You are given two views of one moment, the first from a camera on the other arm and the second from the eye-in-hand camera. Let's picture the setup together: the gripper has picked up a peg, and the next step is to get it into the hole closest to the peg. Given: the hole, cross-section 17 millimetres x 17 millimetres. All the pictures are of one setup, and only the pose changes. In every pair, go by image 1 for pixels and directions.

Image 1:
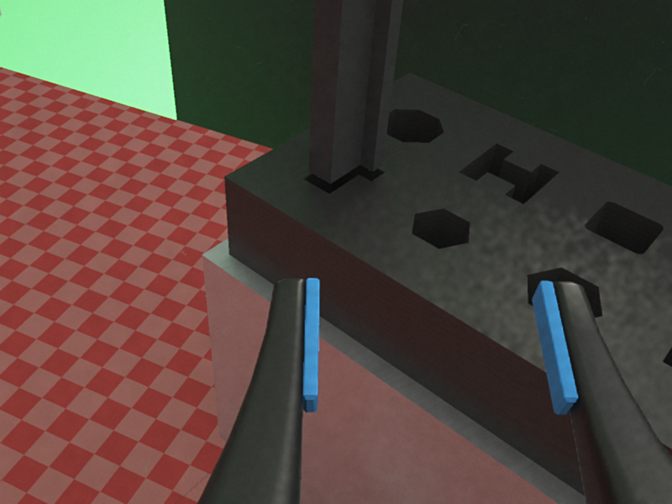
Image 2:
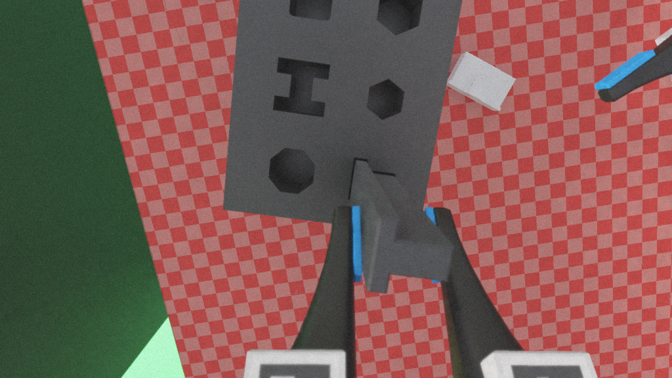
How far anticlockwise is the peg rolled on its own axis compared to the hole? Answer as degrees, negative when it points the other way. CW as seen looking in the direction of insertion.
0.0
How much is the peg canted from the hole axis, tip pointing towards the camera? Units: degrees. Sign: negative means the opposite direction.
-0.1
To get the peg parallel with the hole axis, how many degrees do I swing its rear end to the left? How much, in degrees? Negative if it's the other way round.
0.1
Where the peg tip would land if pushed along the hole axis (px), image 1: (339, 171)

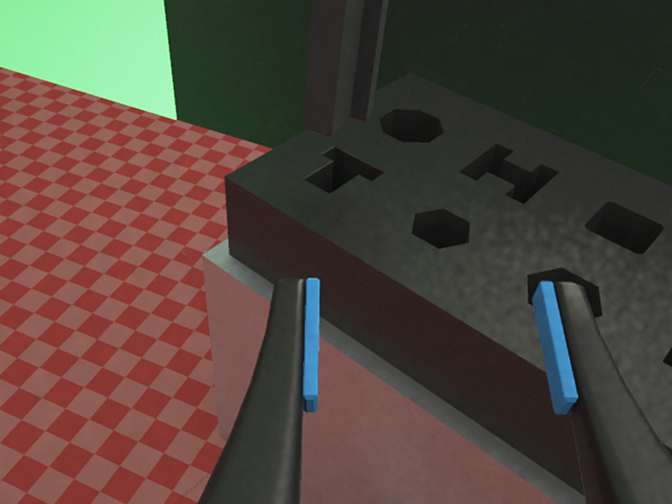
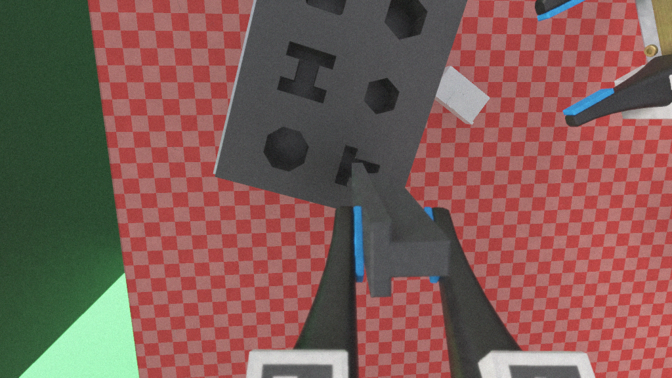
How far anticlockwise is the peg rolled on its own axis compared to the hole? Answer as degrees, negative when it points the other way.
17.8
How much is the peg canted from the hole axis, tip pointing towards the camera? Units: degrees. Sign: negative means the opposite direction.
3.7
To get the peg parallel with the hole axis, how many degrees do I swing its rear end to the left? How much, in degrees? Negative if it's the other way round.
2.4
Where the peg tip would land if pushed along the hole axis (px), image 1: (326, 175)

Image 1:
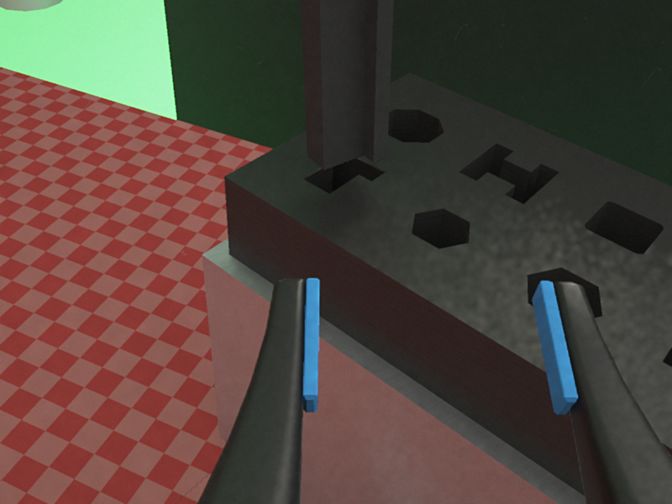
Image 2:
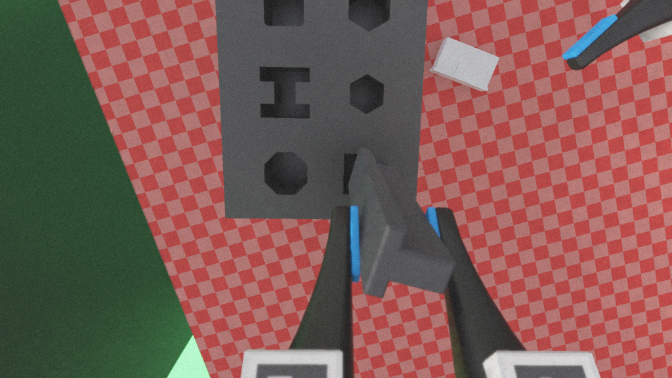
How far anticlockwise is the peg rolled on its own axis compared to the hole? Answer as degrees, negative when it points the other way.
-15.1
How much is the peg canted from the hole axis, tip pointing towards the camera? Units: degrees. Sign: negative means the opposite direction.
2.8
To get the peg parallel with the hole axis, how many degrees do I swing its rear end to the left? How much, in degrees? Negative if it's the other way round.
-3.9
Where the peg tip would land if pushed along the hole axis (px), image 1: (340, 181)

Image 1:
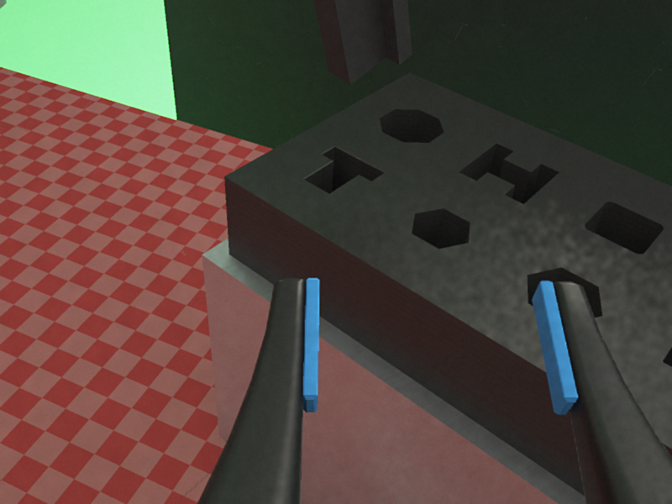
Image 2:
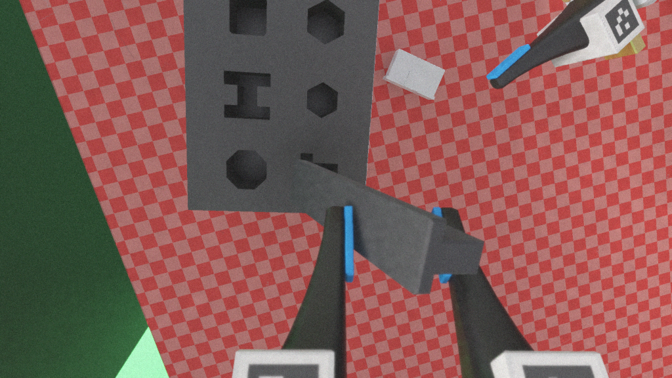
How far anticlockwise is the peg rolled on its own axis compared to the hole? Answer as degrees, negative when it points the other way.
-7.3
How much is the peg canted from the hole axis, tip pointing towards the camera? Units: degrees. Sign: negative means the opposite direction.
-15.1
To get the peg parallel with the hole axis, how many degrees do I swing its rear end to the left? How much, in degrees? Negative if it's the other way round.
-11.1
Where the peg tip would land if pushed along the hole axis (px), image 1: (354, 166)

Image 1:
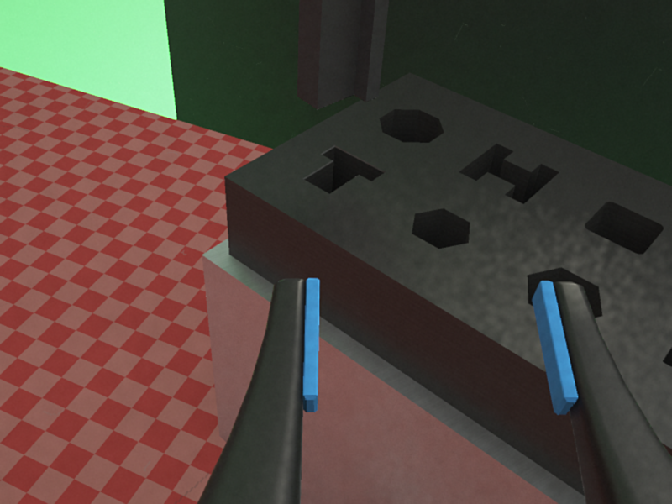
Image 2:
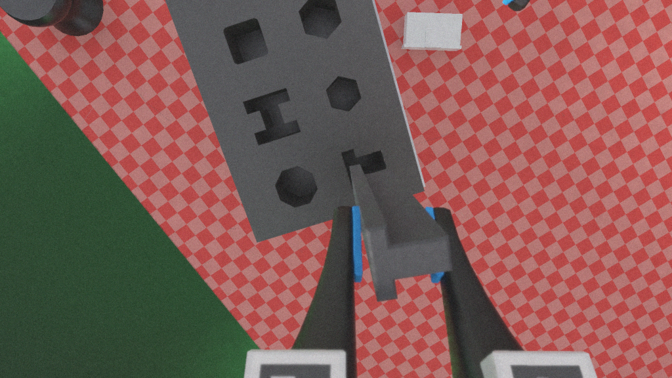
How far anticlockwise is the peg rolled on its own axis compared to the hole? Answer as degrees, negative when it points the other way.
-8.0
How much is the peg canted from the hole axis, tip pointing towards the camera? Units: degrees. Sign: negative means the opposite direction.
0.0
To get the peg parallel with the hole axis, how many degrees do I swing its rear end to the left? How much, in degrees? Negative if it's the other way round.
0.0
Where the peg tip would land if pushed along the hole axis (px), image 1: (328, 166)

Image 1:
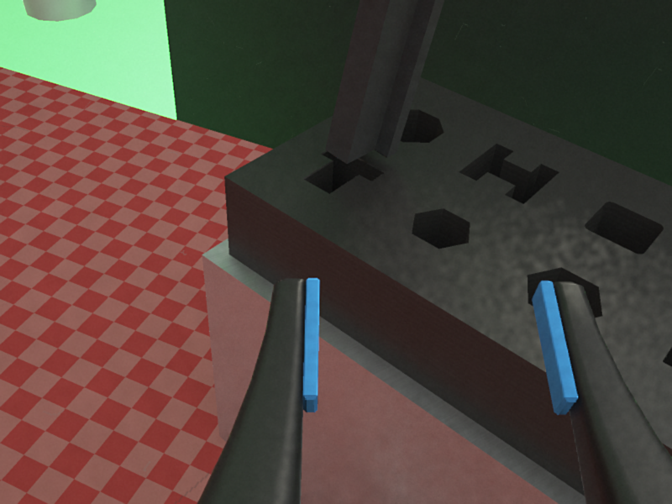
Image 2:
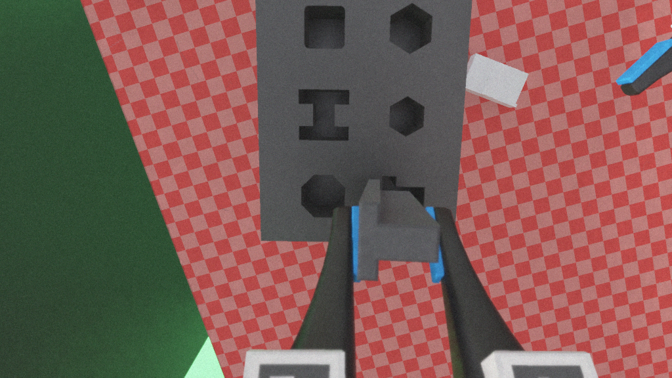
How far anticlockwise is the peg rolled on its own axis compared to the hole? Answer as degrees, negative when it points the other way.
0.0
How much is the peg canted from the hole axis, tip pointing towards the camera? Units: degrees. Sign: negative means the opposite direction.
0.6
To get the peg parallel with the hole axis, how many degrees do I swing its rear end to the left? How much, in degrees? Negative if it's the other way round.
8.5
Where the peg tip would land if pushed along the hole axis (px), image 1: (353, 162)
